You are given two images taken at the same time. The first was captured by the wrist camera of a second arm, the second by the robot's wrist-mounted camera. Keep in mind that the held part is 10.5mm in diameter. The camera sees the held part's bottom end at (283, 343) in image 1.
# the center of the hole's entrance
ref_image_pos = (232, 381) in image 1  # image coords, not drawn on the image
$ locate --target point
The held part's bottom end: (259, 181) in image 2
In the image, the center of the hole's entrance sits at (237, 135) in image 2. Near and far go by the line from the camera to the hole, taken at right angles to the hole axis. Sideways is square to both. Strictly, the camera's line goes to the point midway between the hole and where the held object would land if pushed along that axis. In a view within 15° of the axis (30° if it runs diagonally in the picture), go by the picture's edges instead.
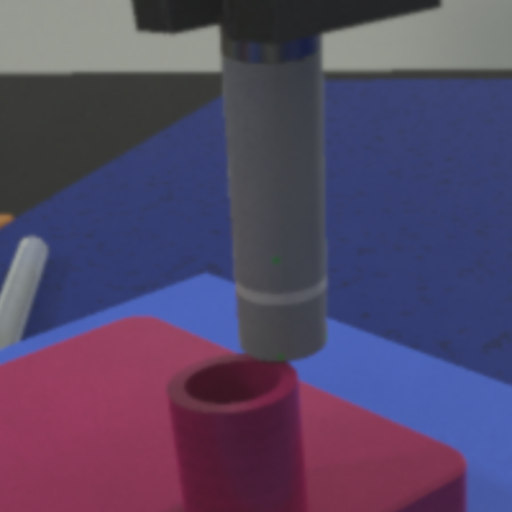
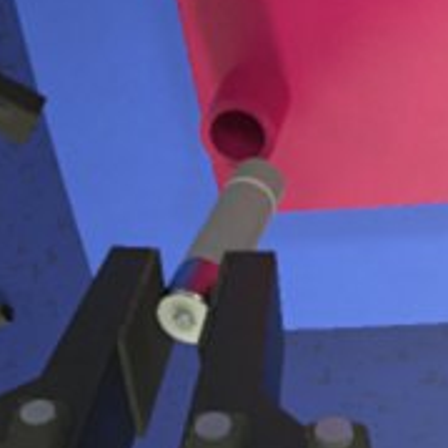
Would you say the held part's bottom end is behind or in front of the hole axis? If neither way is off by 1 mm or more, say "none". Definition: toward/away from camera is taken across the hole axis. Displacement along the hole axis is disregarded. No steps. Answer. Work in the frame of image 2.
behind

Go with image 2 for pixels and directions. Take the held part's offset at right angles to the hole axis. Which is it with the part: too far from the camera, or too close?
Too far from the camera, 7.2 mm.

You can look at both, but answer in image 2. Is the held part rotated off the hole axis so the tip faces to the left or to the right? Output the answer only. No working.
right

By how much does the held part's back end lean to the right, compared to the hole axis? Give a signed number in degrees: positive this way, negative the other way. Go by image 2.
-4

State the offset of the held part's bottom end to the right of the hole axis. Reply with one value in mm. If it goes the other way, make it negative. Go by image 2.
+7.3
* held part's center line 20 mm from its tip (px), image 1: (276, 180)
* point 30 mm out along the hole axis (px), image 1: (202, 113)
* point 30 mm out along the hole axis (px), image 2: (198, 220)
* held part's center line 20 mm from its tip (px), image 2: (229, 237)
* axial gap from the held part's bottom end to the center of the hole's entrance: 0.5 mm
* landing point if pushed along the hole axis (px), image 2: (260, 180)
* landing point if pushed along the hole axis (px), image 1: (283, 347)

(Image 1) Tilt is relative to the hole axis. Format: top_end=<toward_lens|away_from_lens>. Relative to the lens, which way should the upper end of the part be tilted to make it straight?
top_end=away_from_lens
